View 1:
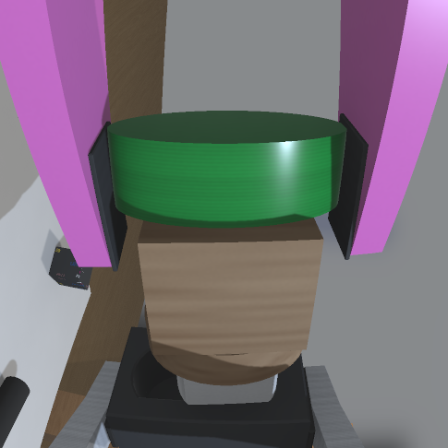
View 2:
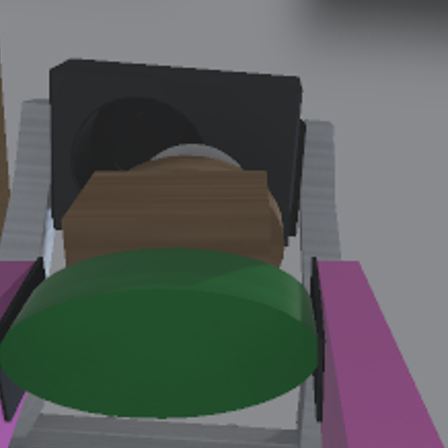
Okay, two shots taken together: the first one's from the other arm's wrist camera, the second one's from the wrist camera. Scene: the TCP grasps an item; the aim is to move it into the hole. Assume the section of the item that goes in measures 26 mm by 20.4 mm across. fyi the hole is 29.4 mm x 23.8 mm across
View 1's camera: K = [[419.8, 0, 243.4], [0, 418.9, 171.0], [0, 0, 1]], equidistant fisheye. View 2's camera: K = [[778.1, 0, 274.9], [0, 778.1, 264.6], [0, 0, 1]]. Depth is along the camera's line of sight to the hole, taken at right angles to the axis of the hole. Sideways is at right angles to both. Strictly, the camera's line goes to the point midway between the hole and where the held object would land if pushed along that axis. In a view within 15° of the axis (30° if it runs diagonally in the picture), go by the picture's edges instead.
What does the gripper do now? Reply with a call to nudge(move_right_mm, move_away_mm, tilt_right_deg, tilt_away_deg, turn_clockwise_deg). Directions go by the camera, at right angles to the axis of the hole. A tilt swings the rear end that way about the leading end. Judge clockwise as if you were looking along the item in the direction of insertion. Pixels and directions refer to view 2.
nudge(-13.7, -1.0, -1, 0, 5)
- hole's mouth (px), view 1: (183, 374)
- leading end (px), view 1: (227, 382)
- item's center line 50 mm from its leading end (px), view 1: (227, 223)
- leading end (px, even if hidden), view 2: (194, 201)
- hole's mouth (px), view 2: (139, 166)
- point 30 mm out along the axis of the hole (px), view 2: (114, 208)
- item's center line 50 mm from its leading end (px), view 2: (173, 295)
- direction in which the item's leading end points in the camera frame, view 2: [-0.03, -0.37, 0.93]
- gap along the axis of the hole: 3.8 mm
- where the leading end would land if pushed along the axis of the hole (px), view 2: (195, 196)
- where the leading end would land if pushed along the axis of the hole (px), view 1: (227, 391)
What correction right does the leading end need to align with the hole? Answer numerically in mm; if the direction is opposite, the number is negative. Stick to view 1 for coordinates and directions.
-11.5
